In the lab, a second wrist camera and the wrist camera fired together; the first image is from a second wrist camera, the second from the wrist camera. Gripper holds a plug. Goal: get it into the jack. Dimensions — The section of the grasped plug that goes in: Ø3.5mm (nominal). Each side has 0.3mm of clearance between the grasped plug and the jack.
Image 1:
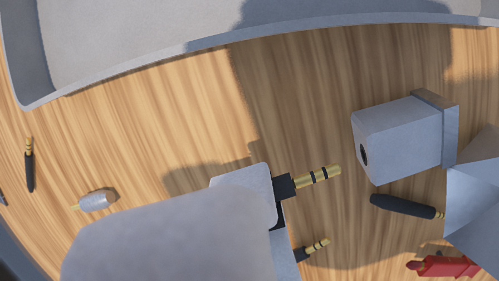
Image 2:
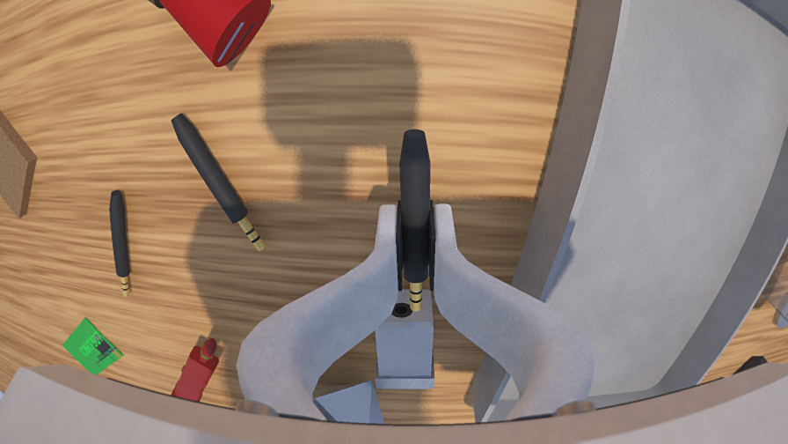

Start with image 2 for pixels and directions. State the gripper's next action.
Tilt the plug's tail end 7.6° farther from the camera, pivoting on its tip. Shift the plug 0.46 cm left and 1.03 cm farther from the camera. Then slide it straight in.
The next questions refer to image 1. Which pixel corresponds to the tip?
[339, 167]
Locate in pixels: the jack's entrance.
[363, 154]
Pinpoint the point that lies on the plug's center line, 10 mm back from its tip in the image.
[306, 179]
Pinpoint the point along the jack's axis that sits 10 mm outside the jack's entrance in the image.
[335, 162]
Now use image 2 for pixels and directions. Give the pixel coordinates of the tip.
[415, 308]
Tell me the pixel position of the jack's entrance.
[401, 310]
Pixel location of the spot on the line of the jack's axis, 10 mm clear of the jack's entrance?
[400, 286]
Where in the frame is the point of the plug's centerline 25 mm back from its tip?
[415, 243]
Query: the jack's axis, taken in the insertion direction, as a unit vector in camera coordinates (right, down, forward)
[0.02, 0.89, 0.45]
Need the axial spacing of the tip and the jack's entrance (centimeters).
1.00
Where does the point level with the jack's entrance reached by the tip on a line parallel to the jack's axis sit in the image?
[415, 331]
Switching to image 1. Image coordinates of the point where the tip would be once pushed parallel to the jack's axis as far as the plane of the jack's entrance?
[372, 158]
